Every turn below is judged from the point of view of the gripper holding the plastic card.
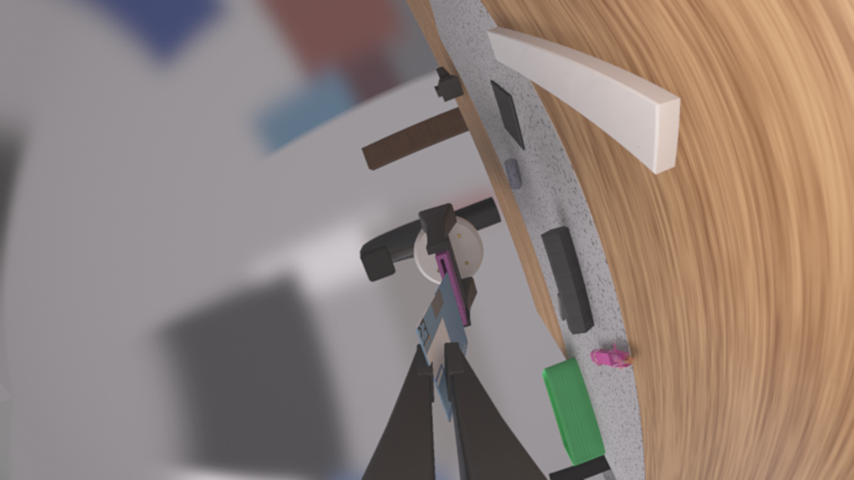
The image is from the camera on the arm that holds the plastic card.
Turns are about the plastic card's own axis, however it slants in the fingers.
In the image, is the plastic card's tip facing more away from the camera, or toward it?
away
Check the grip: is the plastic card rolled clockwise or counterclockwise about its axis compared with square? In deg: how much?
15° counterclockwise
